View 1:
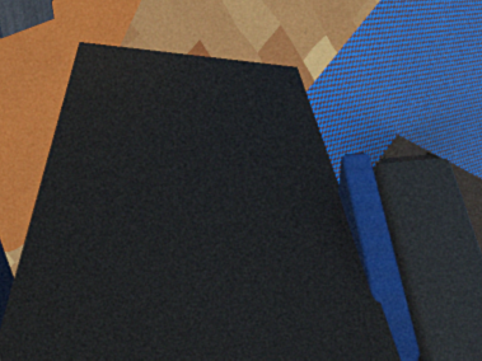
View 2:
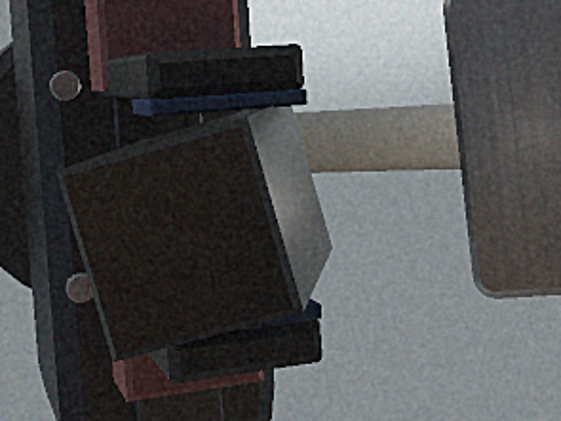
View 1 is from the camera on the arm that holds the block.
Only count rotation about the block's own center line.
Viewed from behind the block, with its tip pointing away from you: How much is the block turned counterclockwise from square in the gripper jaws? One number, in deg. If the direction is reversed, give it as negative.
-12
